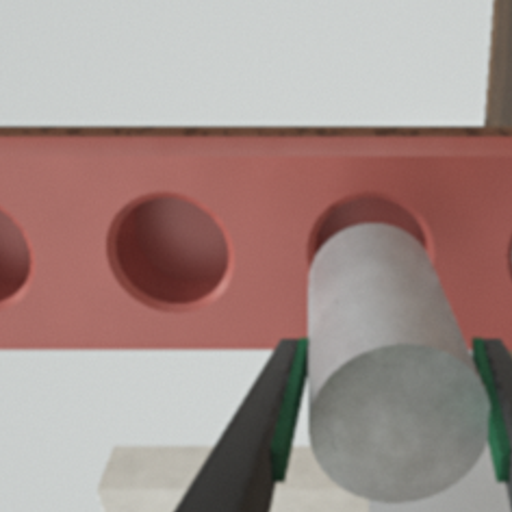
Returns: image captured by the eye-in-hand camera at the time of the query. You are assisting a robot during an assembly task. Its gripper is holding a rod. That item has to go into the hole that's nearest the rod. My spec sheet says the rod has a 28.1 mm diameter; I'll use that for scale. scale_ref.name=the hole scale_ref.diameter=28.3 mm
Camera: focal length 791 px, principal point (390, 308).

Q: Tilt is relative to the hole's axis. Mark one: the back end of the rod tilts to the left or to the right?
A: right
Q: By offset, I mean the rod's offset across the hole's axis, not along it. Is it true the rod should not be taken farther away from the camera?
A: No
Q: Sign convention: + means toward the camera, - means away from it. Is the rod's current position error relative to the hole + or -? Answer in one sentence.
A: The error is +.
